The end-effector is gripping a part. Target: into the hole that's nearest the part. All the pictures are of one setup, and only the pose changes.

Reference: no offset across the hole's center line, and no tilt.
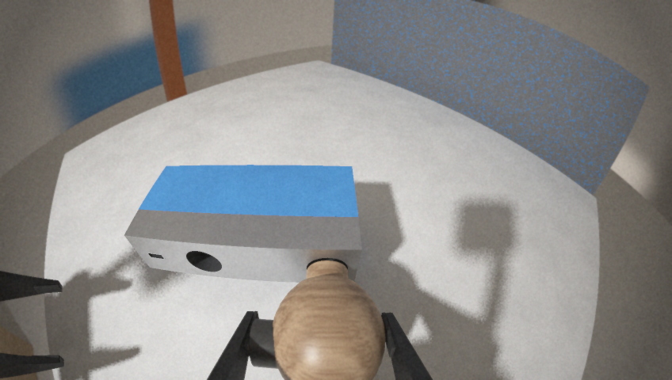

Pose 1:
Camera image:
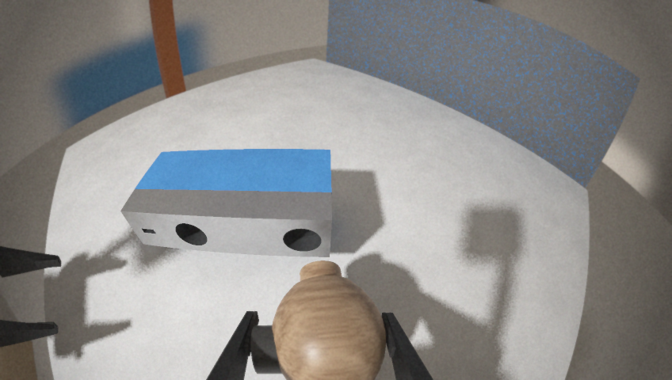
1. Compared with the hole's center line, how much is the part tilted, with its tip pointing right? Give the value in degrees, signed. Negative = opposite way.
-6
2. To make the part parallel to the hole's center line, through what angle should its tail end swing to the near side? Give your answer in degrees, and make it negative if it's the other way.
0
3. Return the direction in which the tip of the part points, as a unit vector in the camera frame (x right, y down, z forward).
[-0.13, -0.69, 0.71]
